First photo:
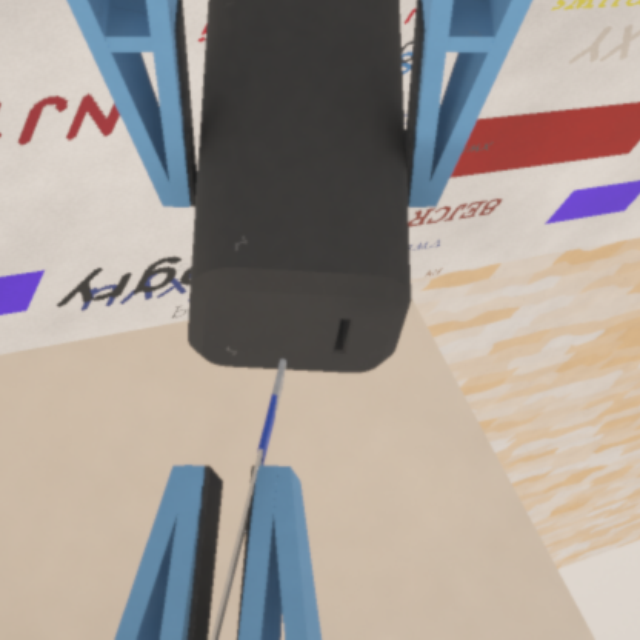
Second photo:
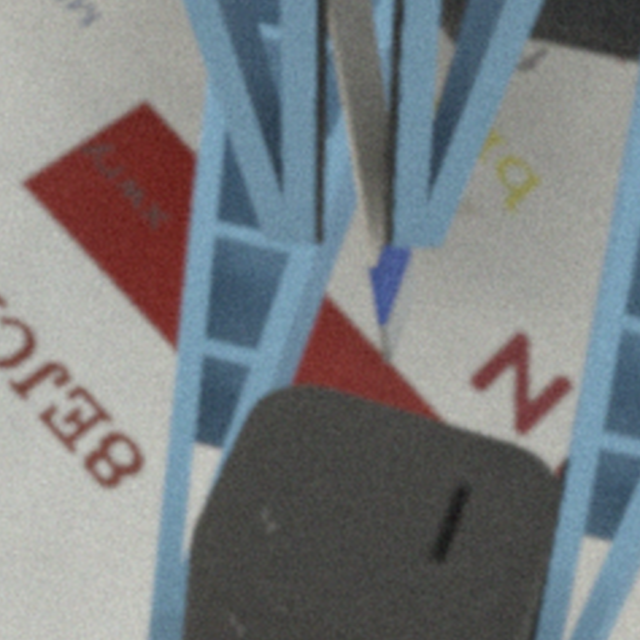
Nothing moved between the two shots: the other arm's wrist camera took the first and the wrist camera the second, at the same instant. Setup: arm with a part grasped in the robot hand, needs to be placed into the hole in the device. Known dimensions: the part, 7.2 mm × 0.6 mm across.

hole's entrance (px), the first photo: (342, 336)
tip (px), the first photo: (281, 372)
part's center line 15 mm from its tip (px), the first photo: (248, 507)
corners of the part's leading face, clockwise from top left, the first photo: (280, 358), (286, 360), (283, 386), (277, 384)
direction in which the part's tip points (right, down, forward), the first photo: [0.22, -0.84, 0.49]
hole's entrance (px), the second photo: (451, 521)
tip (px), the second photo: (401, 326)
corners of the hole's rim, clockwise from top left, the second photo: (457, 481), (472, 486), (444, 562), (429, 557)
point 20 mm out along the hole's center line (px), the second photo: (488, 333)
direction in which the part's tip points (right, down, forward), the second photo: [0.12, 0.72, 0.69]
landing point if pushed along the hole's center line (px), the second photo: (387, 411)
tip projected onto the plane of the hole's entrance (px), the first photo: (283, 295)

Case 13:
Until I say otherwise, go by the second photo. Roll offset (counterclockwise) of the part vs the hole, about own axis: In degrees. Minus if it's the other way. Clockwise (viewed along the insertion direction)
+1

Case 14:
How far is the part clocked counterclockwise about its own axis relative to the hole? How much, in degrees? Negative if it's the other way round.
+1

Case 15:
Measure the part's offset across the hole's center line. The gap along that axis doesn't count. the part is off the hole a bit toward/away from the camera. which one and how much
away, 9.6 mm

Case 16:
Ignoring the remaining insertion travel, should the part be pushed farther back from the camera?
No.

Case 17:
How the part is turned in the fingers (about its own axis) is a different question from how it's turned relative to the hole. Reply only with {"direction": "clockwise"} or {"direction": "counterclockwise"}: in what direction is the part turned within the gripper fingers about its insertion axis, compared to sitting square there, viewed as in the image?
{"direction": "clockwise"}

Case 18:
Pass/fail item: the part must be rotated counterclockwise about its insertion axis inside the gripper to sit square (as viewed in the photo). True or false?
True

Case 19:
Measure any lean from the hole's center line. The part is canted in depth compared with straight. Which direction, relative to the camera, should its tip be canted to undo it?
Toward the camera

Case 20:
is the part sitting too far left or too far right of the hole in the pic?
too far left

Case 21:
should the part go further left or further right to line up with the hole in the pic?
further right

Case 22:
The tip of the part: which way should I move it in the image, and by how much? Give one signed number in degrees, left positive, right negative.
12°

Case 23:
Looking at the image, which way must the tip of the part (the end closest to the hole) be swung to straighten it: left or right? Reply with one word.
left
